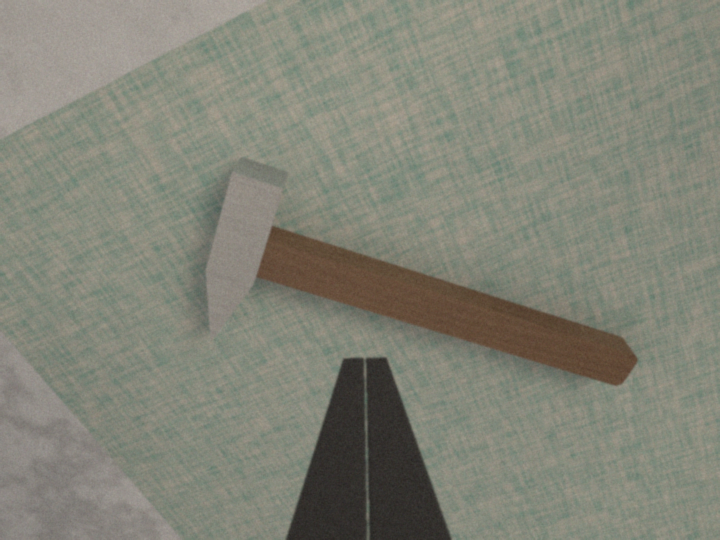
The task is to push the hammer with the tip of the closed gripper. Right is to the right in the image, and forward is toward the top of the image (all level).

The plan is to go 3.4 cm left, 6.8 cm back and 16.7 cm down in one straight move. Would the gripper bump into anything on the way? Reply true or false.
false
